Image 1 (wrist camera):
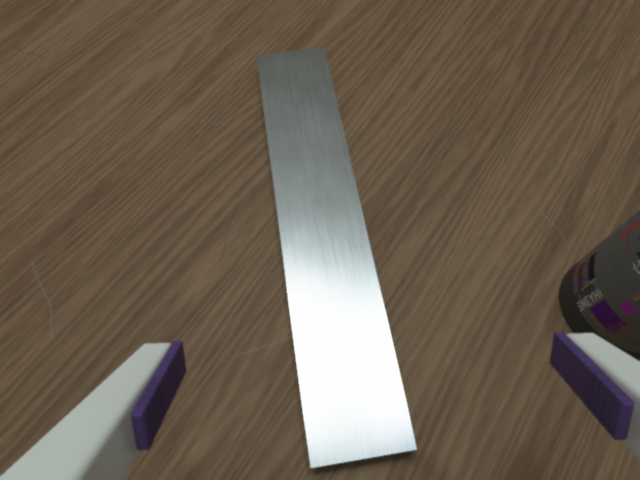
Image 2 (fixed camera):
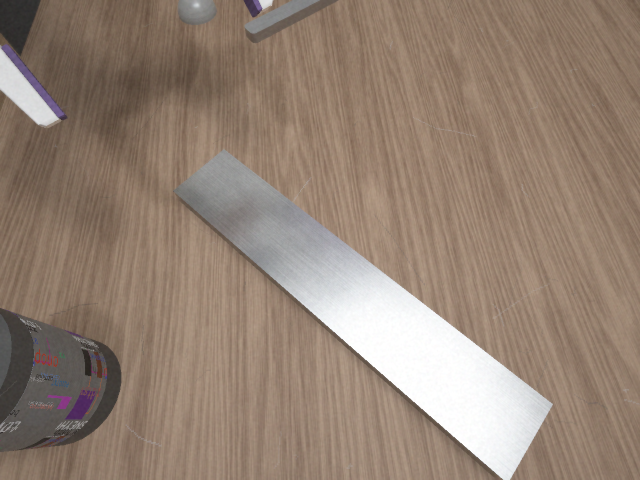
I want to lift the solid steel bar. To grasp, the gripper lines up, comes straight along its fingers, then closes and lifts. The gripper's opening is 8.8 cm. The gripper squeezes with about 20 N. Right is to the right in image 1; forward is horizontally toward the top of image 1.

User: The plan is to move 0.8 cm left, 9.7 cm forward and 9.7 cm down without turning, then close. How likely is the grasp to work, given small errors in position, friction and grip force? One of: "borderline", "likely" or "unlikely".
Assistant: likely
